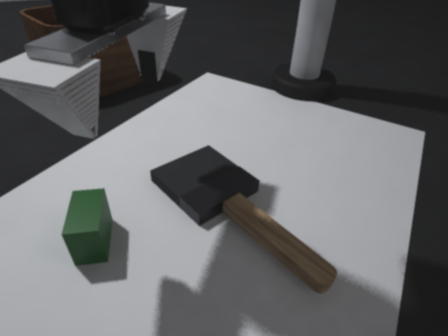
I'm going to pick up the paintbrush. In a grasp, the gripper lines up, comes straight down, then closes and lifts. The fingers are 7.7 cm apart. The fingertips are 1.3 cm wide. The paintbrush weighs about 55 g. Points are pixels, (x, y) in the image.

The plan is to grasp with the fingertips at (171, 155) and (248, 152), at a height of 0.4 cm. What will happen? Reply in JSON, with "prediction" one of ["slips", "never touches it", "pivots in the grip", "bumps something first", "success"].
{"prediction": "slips"}
